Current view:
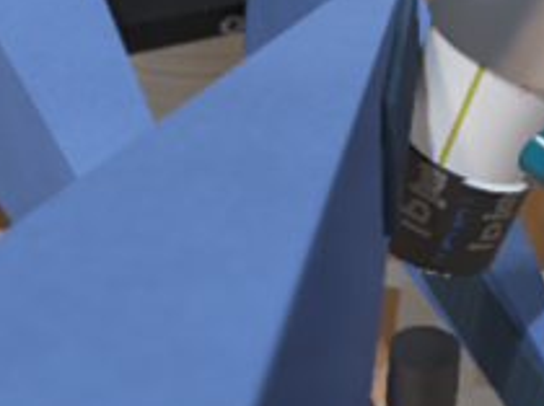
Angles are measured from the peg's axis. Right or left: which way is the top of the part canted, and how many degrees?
Right, 19.7 degrees
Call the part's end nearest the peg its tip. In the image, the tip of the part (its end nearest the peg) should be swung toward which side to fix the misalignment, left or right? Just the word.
right
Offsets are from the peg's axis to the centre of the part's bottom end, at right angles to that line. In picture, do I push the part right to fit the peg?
Yes
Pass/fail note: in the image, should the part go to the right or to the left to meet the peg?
To the right
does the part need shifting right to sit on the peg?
yes
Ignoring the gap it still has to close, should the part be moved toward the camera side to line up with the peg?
Yes
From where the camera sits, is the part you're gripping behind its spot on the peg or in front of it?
Behind
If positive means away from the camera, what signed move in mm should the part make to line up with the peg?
-3.7 mm
